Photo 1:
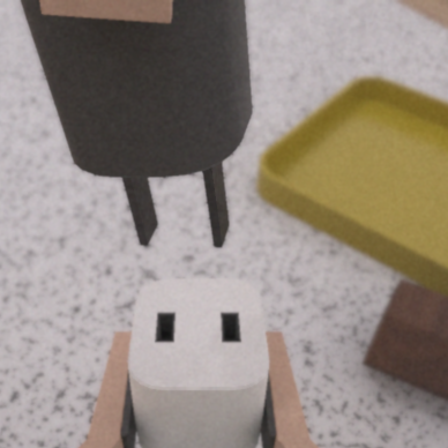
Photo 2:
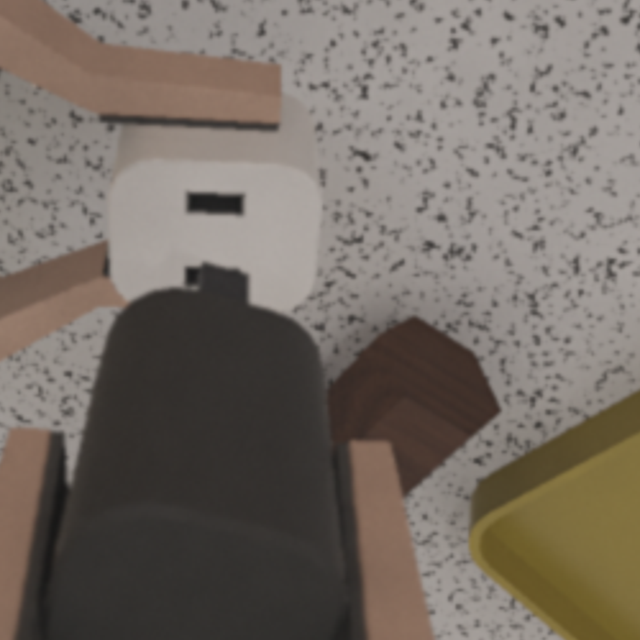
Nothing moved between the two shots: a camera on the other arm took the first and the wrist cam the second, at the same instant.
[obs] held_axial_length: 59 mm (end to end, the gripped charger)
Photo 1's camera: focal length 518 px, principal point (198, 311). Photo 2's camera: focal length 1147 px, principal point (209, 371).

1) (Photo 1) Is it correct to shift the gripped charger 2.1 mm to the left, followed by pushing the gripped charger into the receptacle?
No. That move goes the wrong way. Tilt the gripped charger's tail end 8° to the right, pivoting on its tip. Roll it 14° anticlockwise, as seen from its tail end. Shift the gripped charger 2.1 mm to the right. Then push it straight in.
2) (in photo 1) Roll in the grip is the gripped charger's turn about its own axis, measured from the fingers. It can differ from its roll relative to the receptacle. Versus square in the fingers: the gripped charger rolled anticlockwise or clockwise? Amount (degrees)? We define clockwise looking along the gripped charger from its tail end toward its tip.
Clockwise, 14°
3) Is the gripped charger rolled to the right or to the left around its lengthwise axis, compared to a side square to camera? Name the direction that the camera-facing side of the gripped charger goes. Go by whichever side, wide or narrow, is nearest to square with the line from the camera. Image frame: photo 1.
Left
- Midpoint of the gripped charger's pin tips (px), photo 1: (185, 237)
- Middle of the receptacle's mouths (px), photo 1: (198, 326)
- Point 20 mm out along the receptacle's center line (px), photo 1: (198, 241)
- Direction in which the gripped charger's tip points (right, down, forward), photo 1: [0.14, 0.72, 0.68]
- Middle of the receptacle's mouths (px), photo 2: (213, 241)
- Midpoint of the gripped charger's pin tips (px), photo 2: (211, 312)
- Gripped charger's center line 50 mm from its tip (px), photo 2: (194, 559)
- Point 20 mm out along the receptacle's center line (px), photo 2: (210, 321)
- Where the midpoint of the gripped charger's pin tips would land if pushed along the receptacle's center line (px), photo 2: (214, 229)
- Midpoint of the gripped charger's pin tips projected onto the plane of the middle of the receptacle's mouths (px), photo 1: (187, 326)
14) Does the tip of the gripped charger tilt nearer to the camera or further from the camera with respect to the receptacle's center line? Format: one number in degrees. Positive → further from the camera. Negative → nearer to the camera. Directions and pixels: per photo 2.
8
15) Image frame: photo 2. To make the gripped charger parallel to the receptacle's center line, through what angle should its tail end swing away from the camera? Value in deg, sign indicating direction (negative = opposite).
8
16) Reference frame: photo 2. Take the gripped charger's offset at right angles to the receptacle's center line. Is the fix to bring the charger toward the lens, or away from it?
Away from the lens, 2.1 mm.
